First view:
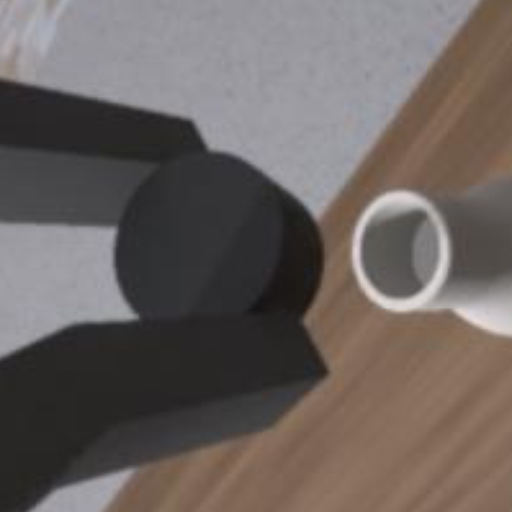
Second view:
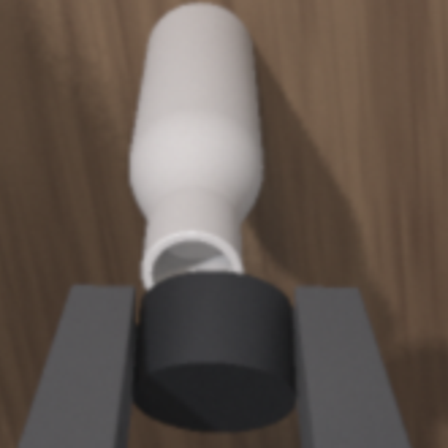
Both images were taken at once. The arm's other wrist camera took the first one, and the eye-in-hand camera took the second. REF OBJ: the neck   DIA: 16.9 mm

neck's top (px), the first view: [398, 250]
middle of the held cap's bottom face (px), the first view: [245, 266]
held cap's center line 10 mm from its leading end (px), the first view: [207, 248]
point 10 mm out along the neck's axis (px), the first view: [353, 247]
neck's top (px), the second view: [192, 274]
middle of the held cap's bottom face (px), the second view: [216, 309]
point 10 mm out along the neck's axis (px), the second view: [190, 314]
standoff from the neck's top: 20 mm
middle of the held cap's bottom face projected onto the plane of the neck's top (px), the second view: [216, 227]
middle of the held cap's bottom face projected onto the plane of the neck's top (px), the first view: [343, 268]

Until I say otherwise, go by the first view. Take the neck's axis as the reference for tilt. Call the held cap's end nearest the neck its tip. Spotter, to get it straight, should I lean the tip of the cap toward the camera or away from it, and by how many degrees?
Toward the camera, 18°

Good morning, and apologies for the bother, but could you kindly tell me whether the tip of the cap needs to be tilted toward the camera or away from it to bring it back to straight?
Toward

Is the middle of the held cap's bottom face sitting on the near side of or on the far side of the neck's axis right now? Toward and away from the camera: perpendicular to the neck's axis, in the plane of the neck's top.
far side

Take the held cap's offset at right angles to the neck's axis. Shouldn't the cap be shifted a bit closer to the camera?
Yes

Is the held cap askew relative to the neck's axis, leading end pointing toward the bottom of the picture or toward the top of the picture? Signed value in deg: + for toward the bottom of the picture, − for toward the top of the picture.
12

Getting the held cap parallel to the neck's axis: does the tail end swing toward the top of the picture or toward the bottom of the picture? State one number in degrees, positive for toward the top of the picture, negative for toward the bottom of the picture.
-12

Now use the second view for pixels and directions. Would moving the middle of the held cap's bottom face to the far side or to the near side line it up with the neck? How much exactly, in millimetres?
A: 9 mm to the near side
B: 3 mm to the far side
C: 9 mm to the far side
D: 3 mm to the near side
C

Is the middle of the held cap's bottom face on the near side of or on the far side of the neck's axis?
near side
